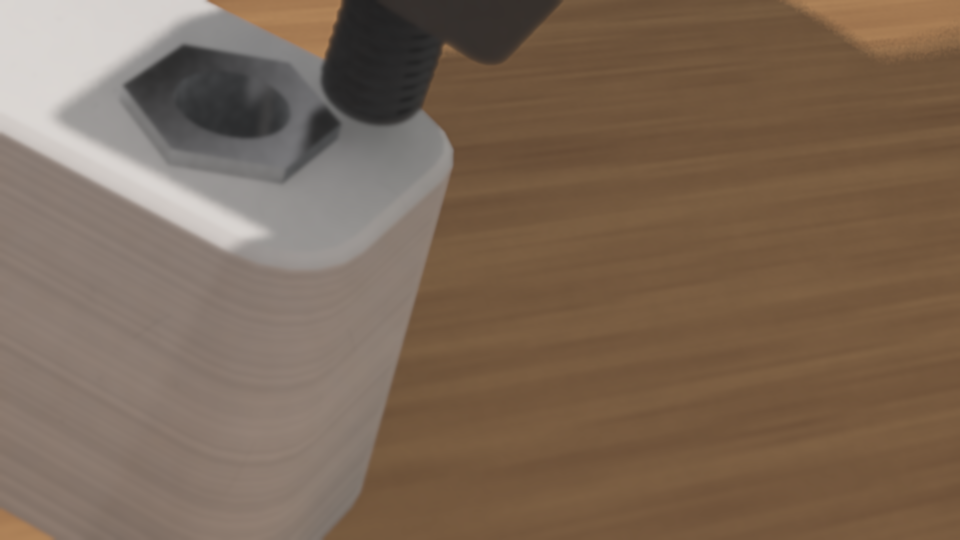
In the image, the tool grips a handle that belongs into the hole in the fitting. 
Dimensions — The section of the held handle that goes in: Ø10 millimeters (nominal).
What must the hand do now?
Swing the handle's top 3° left and 11° away from the camera, pivoting on its tip. Shift the handle 11.9 mm left and 4.7 mm toward the camera. Then slide it straight in.
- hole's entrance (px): [232, 104]
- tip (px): [371, 89]
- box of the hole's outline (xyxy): [174, 71, 290, 138]
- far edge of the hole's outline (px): [241, 73]
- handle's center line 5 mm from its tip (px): [383, 51]
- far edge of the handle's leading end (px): [378, 55]
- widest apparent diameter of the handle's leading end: 105 px
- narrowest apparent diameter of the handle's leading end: 71 px
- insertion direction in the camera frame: [-0.23, 0.78, 0.59]
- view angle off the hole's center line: 57°
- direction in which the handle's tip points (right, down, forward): [-0.26, 0.64, 0.72]
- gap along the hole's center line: 1.9 mm
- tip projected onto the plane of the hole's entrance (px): [366, 106]
